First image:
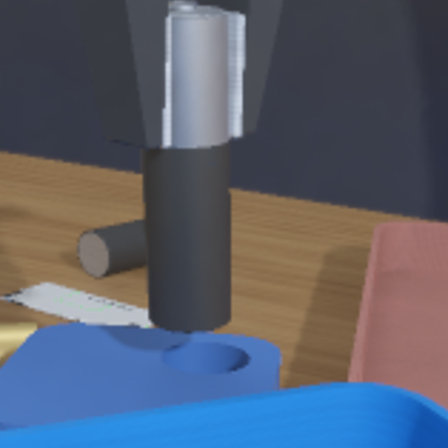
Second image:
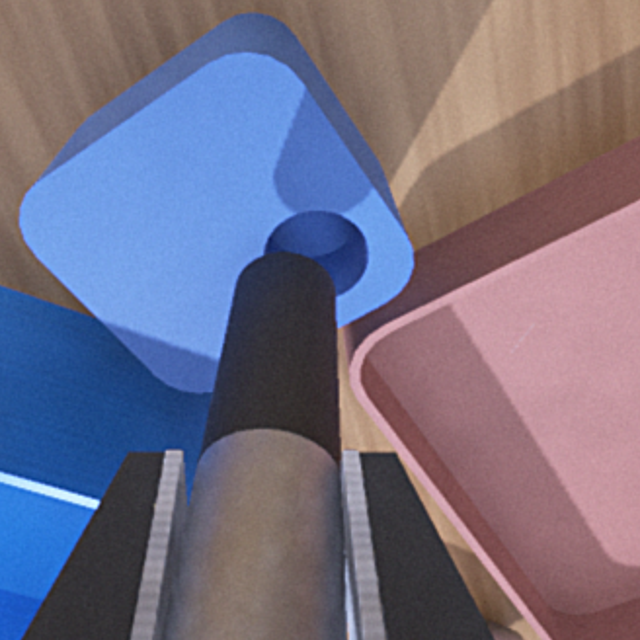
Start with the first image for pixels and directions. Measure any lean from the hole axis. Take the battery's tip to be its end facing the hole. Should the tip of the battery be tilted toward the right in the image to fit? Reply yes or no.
no
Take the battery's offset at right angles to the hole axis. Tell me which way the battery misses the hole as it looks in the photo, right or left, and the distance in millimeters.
Left, 4 millimeters
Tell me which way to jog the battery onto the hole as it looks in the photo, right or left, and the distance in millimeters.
Right, 4 millimeters
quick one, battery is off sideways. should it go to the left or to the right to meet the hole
to the right
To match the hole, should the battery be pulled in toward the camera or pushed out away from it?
Pushed out
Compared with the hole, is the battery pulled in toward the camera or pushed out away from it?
Pulled in
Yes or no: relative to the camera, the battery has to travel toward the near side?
No
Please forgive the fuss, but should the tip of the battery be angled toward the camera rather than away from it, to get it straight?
Yes
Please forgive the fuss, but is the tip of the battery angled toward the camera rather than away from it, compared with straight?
No
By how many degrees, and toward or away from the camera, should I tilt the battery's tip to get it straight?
3 degrees, toward the camera.
